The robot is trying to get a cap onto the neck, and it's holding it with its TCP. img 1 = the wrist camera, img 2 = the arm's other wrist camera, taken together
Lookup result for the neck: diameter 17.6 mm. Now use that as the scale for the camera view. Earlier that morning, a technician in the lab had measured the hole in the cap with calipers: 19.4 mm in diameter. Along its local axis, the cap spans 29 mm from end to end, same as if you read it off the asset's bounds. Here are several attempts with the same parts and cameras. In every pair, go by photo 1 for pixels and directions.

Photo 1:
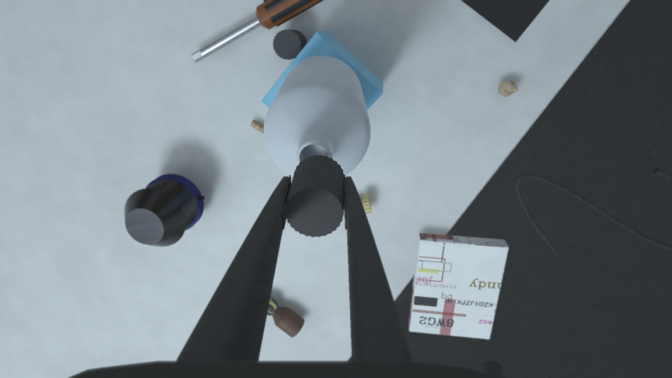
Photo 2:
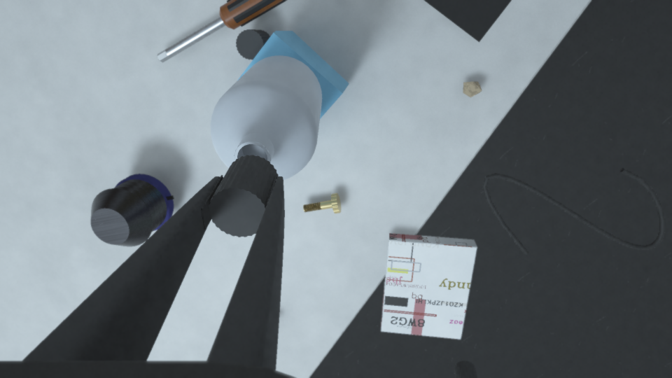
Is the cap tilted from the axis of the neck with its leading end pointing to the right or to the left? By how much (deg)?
2 deg right
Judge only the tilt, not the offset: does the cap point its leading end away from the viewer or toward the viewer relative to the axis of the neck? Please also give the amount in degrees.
4 deg toward
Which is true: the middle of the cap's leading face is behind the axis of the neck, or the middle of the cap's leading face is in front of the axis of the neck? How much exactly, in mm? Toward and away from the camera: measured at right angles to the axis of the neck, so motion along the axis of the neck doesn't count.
3.2 mm behind
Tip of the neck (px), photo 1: (314, 158)
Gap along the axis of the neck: 14.9 mm

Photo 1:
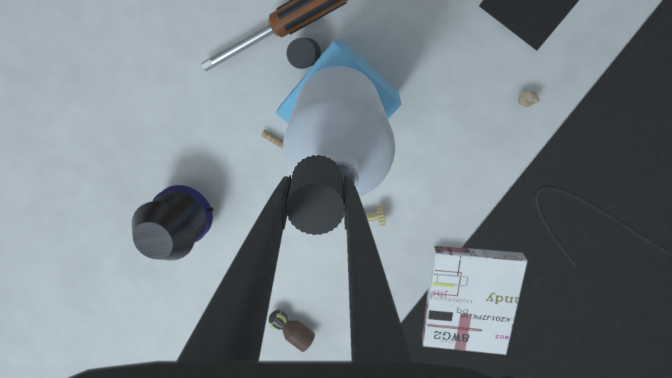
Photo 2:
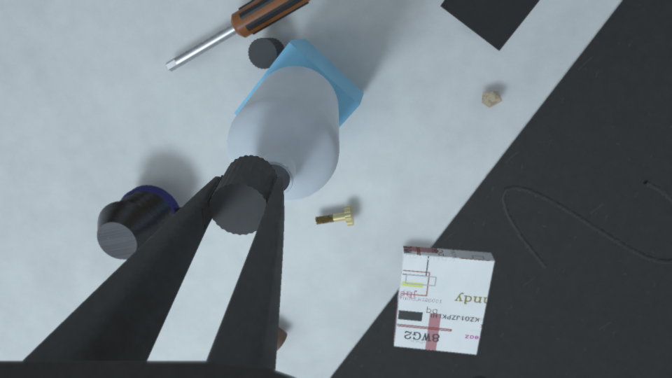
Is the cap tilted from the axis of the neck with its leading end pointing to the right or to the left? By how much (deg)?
1 deg left
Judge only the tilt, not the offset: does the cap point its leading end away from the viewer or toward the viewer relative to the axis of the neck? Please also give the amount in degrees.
0 deg
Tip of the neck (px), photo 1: (339, 179)
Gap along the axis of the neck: 0.3 mm

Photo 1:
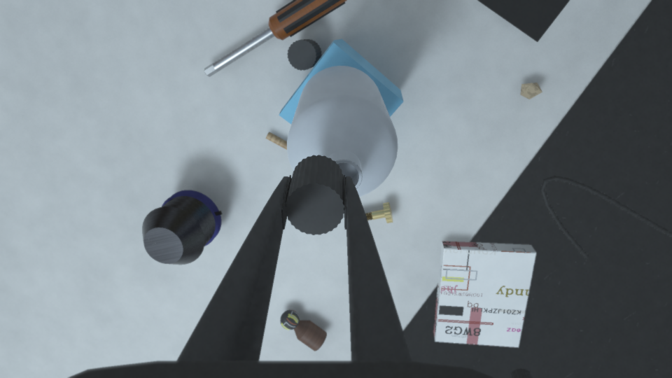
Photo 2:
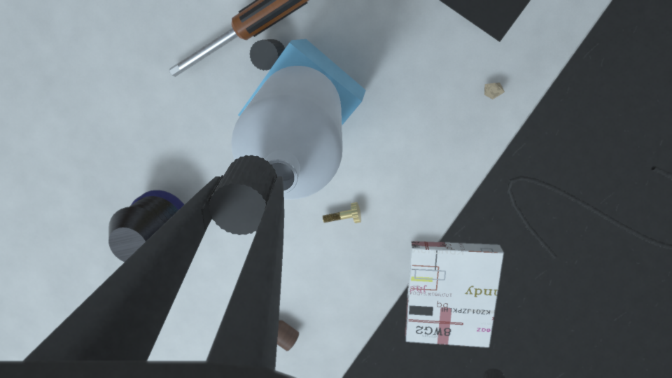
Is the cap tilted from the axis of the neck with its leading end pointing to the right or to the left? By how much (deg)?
0 deg
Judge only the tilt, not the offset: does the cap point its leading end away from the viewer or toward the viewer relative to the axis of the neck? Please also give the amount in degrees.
0 deg
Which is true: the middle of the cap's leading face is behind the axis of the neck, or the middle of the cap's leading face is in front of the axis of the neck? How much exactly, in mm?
0.4 mm in front
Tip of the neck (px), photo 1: (343, 177)
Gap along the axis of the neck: 3.0 mm

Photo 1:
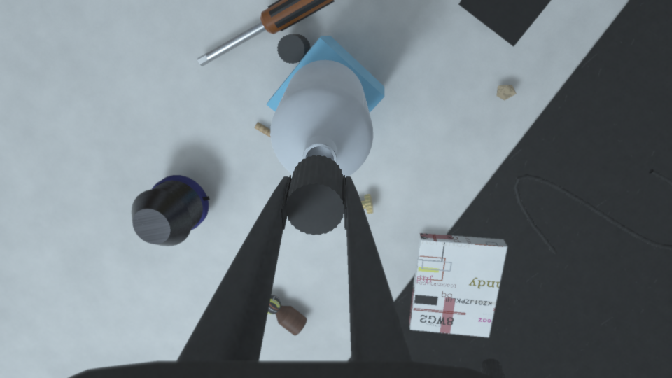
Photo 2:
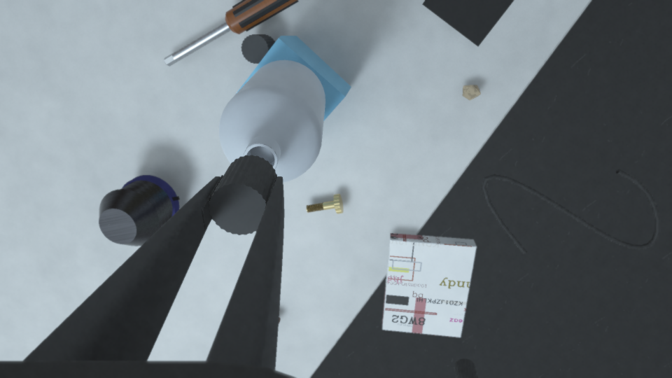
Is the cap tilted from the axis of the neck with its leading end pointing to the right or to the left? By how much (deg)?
0 deg
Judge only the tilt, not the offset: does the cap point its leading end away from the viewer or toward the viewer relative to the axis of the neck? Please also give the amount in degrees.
0 deg
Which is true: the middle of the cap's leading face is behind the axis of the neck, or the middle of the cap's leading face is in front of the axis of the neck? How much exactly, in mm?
0.0 mm
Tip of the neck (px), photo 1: (319, 159)
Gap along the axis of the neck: 22.4 mm
